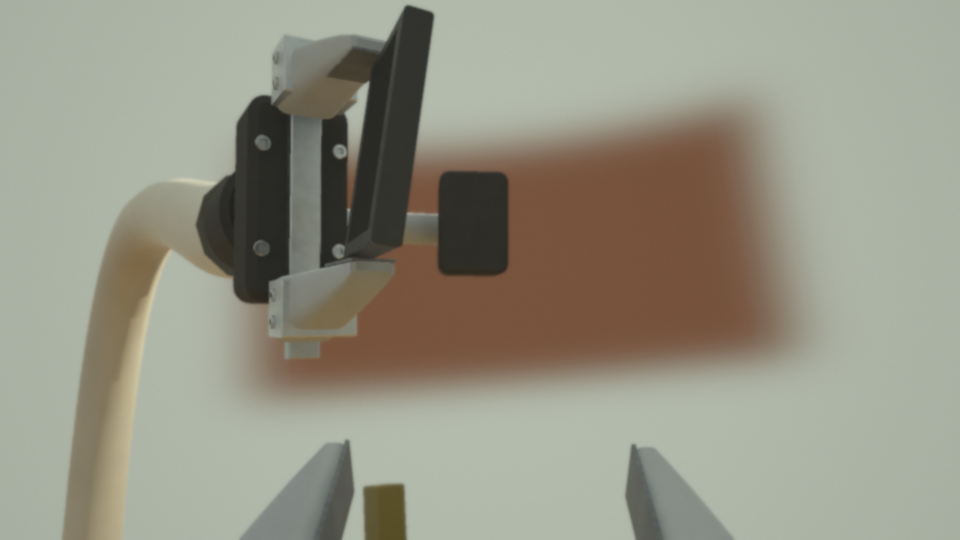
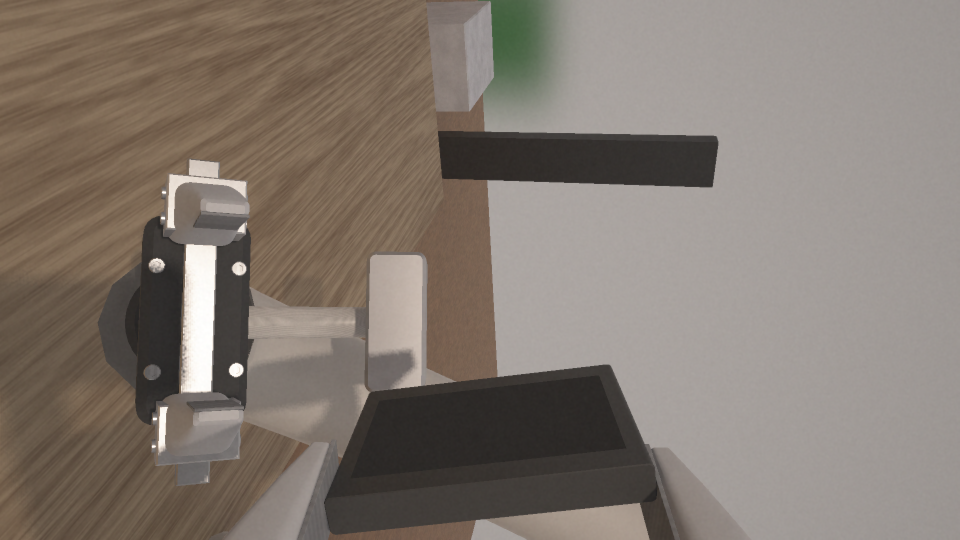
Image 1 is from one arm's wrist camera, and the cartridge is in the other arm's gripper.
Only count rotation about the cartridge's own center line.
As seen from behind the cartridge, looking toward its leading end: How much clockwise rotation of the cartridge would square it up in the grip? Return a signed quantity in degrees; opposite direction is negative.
8
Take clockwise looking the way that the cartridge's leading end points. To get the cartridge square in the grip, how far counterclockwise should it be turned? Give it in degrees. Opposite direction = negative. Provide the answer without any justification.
-8
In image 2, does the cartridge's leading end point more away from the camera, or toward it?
Away
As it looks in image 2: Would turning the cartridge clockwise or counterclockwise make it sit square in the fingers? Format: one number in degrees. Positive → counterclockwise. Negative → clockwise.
-8
